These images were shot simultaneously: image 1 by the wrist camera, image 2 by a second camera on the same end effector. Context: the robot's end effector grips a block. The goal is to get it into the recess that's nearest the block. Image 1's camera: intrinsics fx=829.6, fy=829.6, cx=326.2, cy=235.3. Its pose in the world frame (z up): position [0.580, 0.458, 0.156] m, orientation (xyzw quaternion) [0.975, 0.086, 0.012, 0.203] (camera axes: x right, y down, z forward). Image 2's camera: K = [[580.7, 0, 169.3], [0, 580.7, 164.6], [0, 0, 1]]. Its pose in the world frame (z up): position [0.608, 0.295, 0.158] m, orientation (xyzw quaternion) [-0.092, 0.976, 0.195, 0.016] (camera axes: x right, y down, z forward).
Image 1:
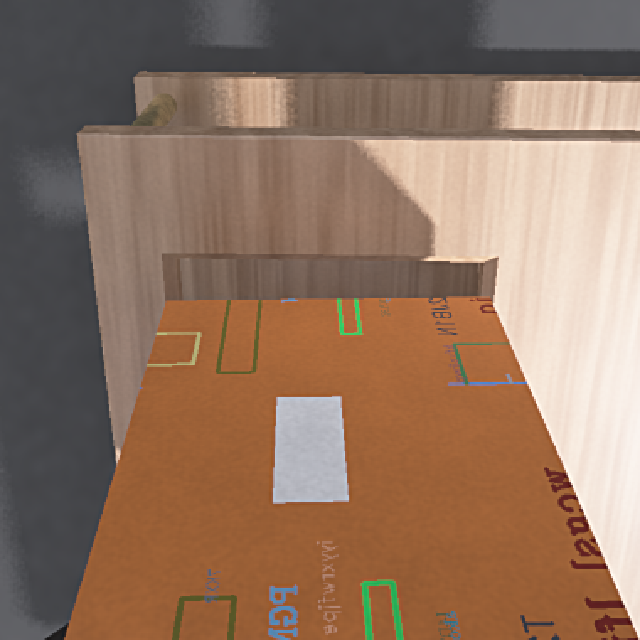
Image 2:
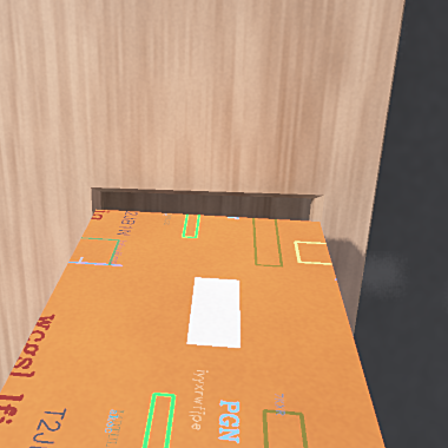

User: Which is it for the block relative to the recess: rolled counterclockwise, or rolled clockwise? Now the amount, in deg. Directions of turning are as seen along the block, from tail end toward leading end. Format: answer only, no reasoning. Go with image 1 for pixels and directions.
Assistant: 0 deg

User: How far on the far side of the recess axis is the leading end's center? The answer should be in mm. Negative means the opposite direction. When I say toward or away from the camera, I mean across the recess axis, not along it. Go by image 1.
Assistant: 0.5

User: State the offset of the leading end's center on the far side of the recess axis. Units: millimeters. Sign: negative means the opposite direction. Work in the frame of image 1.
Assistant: 0.5

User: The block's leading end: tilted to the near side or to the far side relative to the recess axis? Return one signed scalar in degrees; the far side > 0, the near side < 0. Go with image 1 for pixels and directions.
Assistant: -1

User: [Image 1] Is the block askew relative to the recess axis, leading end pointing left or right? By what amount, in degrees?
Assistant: Left, 2 deg

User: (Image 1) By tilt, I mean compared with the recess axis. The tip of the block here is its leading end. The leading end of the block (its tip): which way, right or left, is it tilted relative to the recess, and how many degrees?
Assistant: Left, 2°
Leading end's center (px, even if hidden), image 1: (328, 428)
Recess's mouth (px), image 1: (328, 396)
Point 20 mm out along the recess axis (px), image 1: (327, 473)
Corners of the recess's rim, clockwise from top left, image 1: (173, 263), (486, 266), (463, 512), (192, 508)
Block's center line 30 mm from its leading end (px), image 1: (335, 572)
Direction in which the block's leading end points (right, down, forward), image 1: [-0.03, -0.41, 0.91]
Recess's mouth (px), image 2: (203, 289)
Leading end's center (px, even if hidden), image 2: (202, 308)
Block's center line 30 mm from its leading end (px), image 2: (193, 403)
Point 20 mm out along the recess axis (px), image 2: (201, 343)
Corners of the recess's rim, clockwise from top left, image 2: (99, 194), (315, 202), (296, 374), (106, 364)
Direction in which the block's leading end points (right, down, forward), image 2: [0.11, -0.36, 0.93]
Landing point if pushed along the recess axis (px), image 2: (203, 287)
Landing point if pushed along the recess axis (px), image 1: (328, 398)

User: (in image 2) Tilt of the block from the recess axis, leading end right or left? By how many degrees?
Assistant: Right, 2 deg

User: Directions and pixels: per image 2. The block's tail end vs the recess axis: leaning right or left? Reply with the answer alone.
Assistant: Left
